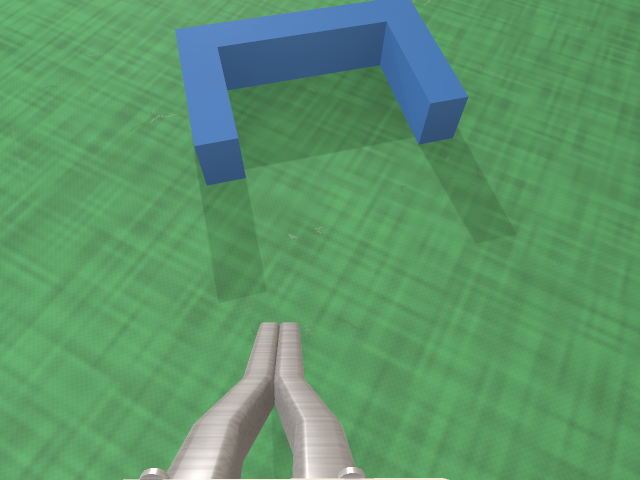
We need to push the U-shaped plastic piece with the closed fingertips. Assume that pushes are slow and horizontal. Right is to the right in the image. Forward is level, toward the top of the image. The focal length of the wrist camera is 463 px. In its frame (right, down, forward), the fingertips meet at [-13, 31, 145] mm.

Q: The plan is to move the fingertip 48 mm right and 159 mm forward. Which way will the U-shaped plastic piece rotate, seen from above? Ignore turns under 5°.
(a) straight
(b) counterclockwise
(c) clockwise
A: b

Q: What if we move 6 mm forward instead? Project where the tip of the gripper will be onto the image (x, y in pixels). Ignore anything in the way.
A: [282, 319]

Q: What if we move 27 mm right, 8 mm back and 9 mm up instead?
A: [371, 354]
